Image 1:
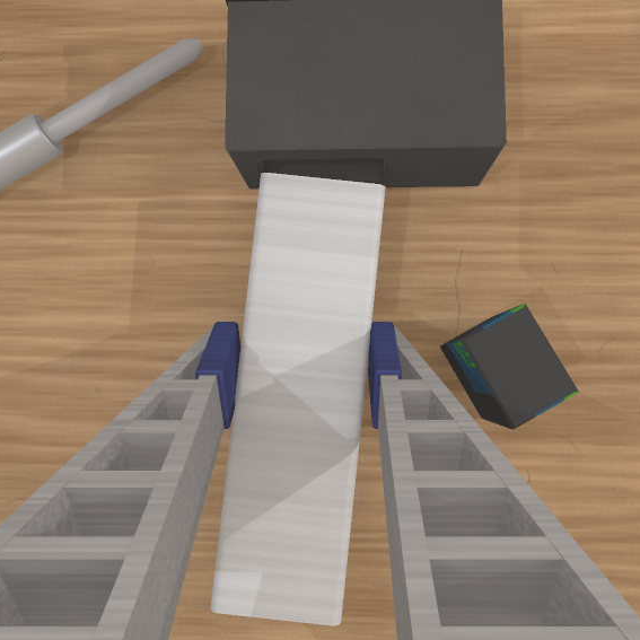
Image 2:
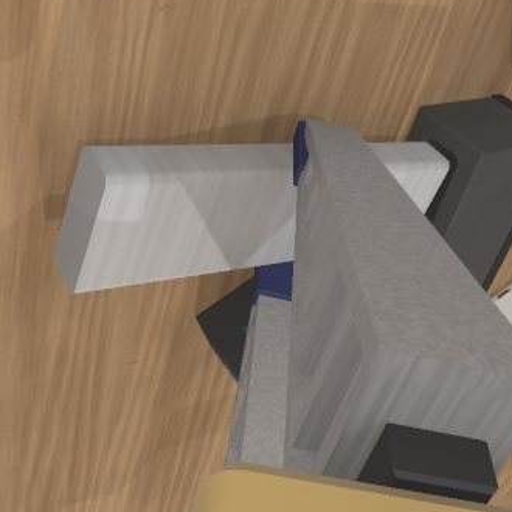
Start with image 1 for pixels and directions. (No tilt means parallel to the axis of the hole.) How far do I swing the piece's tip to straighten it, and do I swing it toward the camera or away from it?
2°, away from the camera
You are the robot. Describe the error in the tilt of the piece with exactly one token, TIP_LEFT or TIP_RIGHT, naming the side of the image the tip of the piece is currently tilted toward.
TIP_RIGHT
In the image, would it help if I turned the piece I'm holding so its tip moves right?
No
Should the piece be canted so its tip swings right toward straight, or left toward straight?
Left
